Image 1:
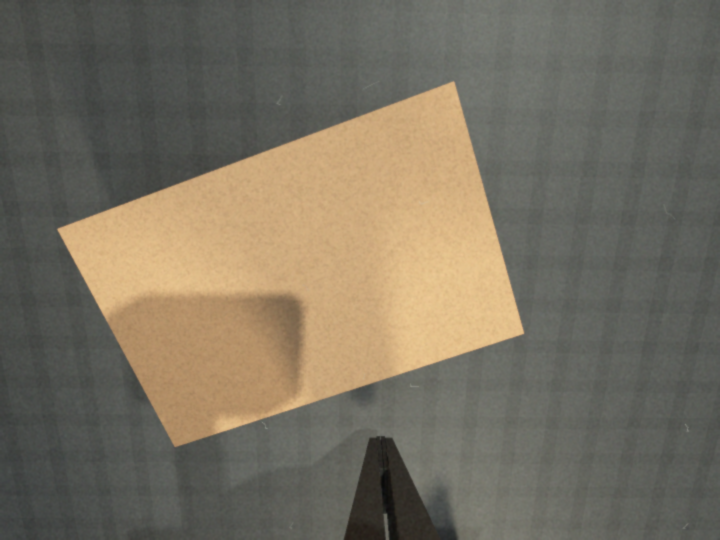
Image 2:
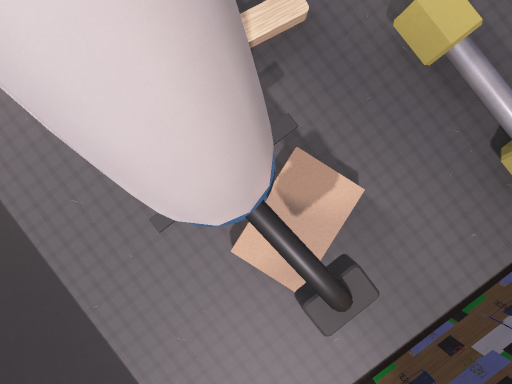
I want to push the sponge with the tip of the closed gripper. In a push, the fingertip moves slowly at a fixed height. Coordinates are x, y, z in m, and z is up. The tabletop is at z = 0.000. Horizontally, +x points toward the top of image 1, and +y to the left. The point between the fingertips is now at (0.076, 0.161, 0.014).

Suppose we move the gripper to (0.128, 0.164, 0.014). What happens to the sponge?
It slides, and turns counterclockwise by about 15° (seen from above).

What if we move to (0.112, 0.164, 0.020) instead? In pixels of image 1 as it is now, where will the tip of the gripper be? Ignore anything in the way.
(373, 369)

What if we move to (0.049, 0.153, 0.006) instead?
(398, 503)
